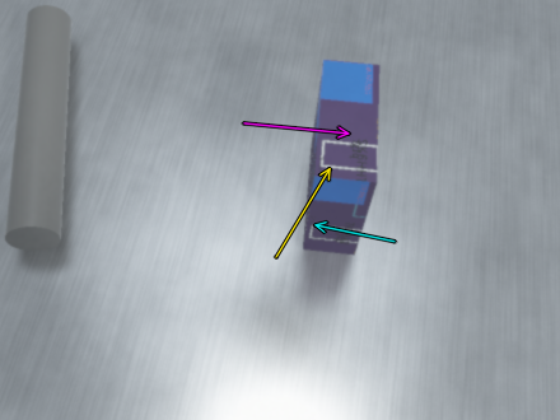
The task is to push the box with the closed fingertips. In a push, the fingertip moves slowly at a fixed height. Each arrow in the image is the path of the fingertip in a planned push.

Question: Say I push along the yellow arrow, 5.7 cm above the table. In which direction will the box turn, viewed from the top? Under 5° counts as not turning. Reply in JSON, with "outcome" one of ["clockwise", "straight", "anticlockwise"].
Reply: {"outcome": "straight"}
